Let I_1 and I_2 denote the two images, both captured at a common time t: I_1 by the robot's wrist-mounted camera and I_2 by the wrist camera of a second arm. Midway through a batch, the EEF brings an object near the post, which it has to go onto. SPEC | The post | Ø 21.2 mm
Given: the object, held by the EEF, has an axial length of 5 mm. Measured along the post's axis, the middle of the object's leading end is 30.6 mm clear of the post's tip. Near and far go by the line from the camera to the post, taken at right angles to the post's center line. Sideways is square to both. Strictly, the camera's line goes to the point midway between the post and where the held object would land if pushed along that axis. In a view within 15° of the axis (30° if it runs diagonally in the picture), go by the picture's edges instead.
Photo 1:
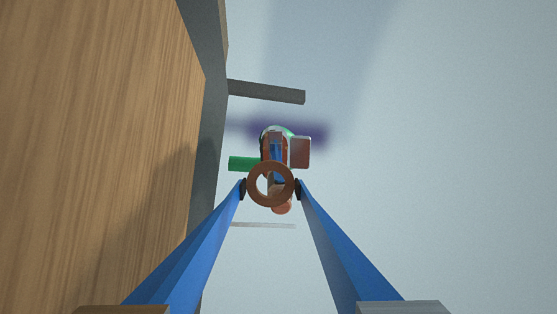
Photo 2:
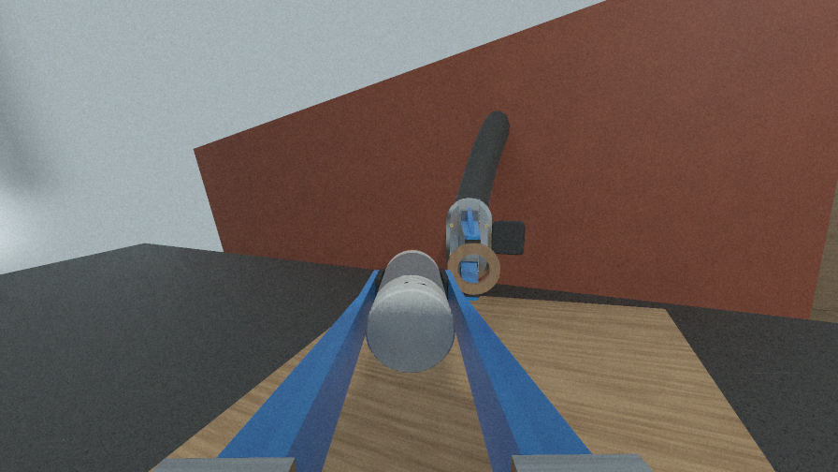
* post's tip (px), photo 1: (281, 207)
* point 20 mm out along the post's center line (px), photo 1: (282, 219)
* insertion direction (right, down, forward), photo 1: [-0.05, -0.32, 0.95]
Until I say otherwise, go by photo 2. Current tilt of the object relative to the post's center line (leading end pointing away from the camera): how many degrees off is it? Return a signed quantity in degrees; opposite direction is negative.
-3
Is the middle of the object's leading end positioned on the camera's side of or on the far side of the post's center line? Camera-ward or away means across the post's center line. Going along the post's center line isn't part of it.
far side
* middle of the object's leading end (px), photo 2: (473, 269)
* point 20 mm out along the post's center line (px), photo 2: (412, 258)
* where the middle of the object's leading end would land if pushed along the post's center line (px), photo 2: (484, 284)
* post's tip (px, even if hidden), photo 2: (412, 266)
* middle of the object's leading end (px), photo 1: (270, 182)
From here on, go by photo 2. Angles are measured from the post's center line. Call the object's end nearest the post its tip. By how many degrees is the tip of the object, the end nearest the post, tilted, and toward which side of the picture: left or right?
6° to the left
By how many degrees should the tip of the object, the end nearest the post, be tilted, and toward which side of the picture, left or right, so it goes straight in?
6° to the right
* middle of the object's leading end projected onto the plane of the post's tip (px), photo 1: (270, 167)
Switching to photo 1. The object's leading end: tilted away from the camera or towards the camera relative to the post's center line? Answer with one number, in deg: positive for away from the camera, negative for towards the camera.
6
